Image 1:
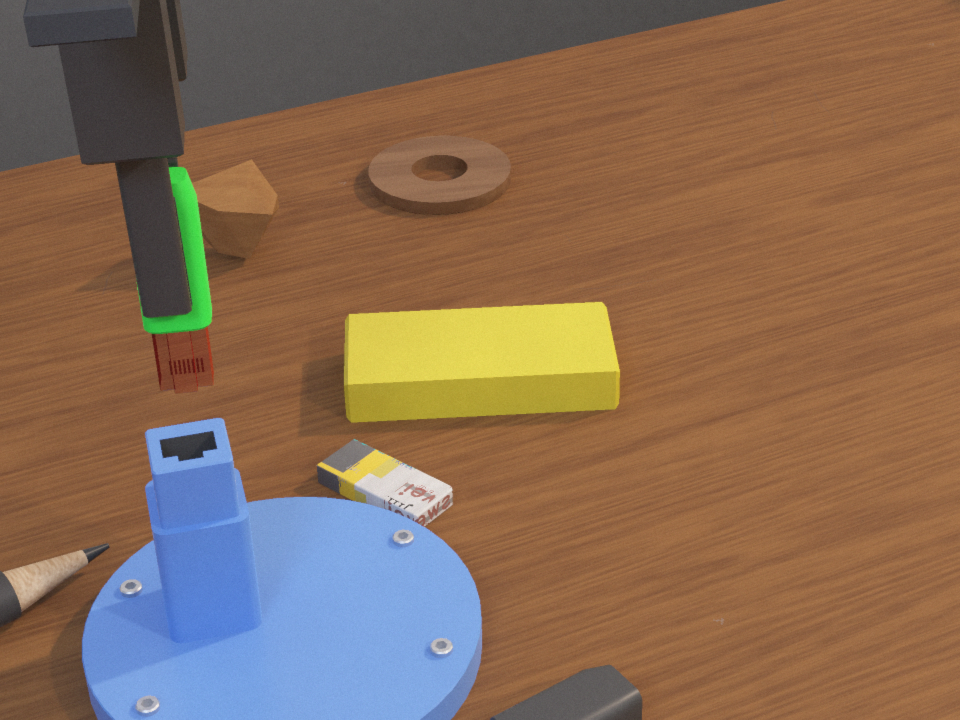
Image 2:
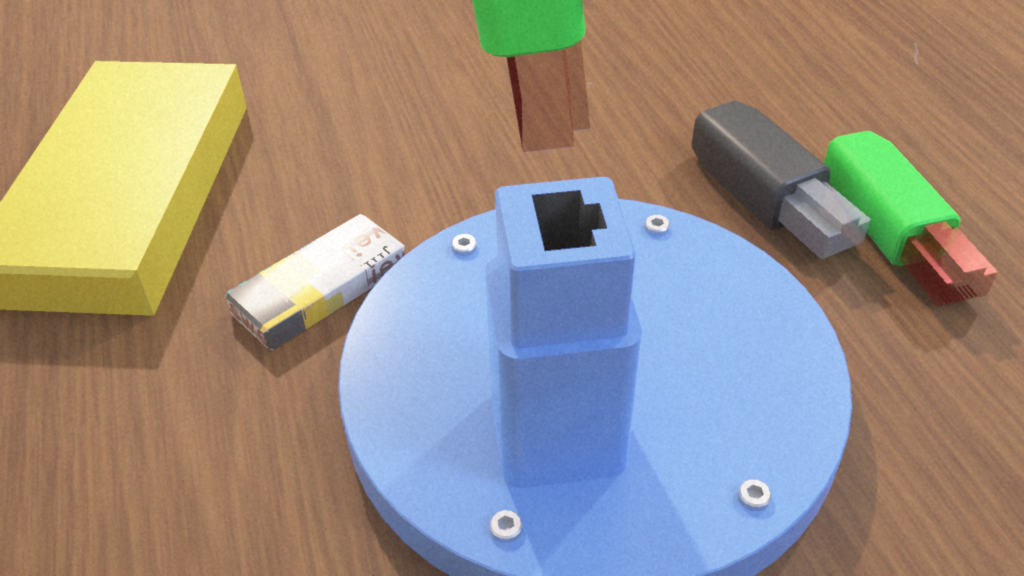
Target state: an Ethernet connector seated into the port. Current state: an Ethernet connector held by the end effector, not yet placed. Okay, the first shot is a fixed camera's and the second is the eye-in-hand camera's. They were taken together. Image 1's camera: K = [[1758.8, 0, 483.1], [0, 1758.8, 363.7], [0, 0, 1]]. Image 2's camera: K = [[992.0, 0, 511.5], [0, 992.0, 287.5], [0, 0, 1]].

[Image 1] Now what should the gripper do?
Tilt the Ethernet connector's back end 7 deg toward the camera, pivoting on its tip. Twist it 8 deg counterclockwise, as seen from its back end. Shift the Ethernet connector 0.2 cm left and 0.2 cm toward the camera. Then push it straight in.
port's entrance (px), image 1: (188, 444)
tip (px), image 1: (187, 382)
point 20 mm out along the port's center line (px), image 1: (177, 371)
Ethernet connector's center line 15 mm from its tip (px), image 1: (178, 320)
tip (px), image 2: (547, 123)
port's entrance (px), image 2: (563, 219)
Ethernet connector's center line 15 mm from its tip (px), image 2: (532, 22)
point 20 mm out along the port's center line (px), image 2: (566, 100)
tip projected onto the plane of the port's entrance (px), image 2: (546, 212)
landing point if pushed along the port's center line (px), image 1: (195, 437)
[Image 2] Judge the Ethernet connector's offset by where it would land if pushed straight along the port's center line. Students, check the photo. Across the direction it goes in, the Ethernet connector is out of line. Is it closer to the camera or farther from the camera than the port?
Farther
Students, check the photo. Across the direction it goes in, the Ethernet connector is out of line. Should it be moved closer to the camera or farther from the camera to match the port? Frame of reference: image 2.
Closer
